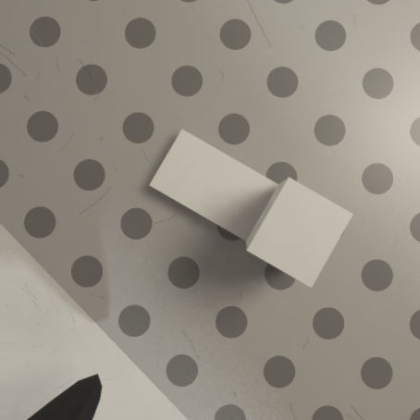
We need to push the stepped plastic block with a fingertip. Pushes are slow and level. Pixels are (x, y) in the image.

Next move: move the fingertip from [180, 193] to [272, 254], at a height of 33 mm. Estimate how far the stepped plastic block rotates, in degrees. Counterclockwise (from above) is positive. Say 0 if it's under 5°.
21
